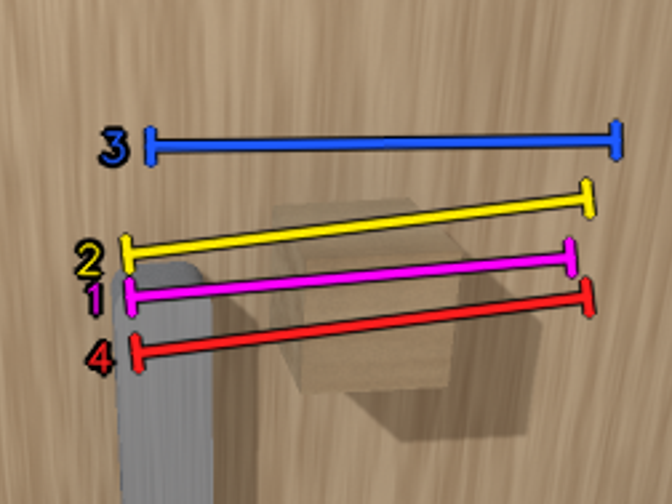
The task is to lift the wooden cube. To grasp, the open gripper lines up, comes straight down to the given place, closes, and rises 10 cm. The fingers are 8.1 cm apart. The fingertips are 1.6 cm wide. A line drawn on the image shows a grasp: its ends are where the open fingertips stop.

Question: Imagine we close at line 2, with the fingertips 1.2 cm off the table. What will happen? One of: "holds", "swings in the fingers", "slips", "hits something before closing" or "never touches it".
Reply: holds
